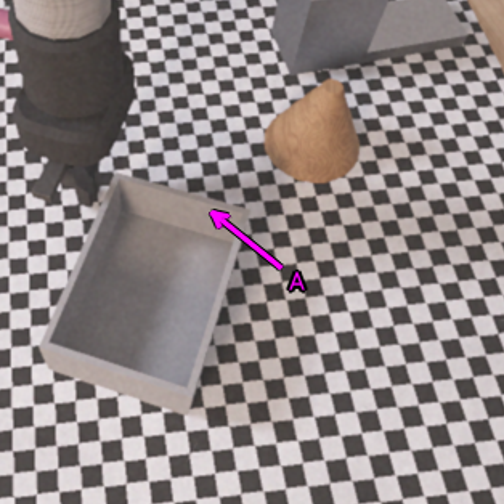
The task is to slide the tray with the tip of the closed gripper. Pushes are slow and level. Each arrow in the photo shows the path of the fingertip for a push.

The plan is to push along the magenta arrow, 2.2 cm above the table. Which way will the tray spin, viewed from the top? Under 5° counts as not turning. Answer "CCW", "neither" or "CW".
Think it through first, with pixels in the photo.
The push goes from (279, 266) to (213, 213).
In the photo, it goes mostly left.
The center of mass is at (150, 292). Projected to the push's height, it's at (150, 287).
The push's line passes above the center of mass.
Pushing left, above the center of mass, turns it counterclockwise.
Answer: CCW
